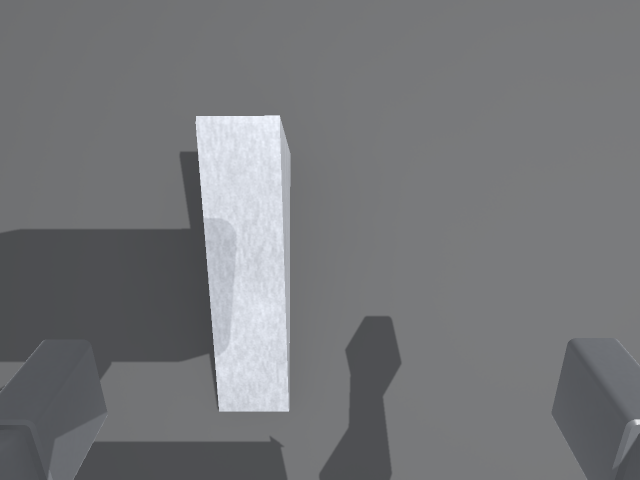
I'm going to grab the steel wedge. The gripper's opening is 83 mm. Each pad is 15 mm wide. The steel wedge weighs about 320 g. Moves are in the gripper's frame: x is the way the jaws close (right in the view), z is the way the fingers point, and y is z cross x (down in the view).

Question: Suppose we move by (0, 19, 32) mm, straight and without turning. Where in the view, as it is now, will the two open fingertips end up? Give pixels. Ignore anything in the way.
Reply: (165, 352) and (492, 351)

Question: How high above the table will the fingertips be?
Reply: 40 mm

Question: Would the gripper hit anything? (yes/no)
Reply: no

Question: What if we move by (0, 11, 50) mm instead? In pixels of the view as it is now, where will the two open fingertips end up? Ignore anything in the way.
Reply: (179, 291) and (476, 289)

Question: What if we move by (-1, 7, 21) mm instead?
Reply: (141, 340) and (510, 339)

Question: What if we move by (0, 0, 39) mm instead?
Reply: (162, 275) and (493, 274)

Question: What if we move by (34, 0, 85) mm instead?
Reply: (305, 209) and (557, 207)
